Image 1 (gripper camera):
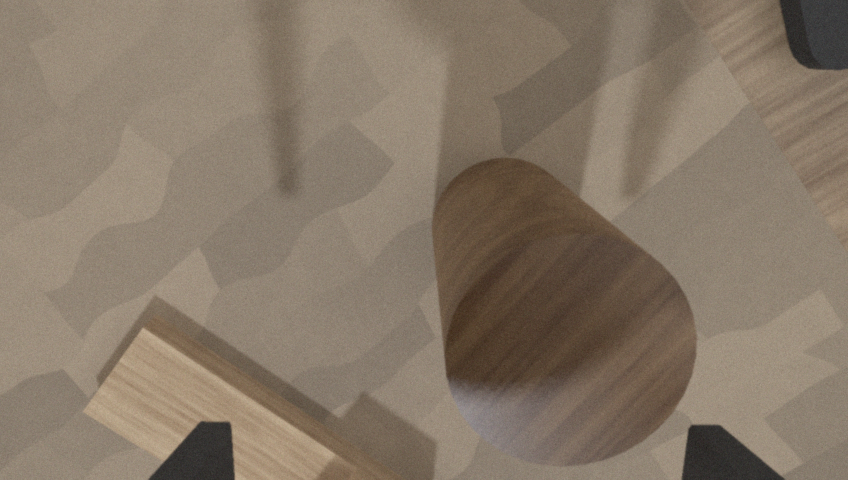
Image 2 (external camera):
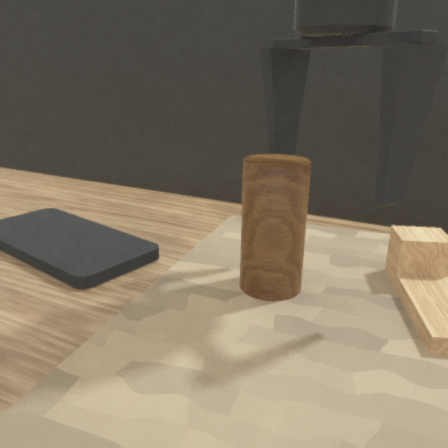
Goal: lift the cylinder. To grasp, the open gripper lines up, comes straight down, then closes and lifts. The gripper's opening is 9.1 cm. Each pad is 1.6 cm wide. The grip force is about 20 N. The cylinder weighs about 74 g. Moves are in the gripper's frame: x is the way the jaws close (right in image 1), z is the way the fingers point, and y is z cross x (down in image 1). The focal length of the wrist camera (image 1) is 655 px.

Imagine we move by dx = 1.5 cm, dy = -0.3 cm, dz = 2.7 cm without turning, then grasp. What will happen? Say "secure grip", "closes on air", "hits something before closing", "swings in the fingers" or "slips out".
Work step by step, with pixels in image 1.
Open fingertips: (327, 378) and (703, 381)
Their height above the table: 4.5 cm
Way in: clear.
The fingers overlap it by 4.3 cm from their tips.
They meet a corner or a slope.
That's too steep for friction to hold.
Answer: slips out

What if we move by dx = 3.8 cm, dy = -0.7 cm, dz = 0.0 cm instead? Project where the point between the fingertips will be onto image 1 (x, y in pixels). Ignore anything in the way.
(649, 426)

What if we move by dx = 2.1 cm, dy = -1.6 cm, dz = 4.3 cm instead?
(530, 306)

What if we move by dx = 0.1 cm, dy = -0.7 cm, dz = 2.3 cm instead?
(456, 372)

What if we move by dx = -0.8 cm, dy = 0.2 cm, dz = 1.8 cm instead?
(419, 418)
